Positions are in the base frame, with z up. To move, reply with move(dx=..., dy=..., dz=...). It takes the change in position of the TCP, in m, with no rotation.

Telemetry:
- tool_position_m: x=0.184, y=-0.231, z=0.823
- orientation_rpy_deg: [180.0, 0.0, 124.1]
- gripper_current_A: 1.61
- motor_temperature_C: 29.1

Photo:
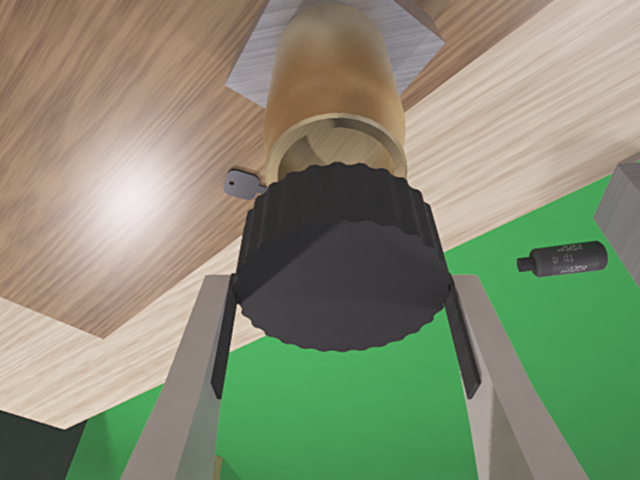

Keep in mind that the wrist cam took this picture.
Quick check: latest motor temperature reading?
29.1 C
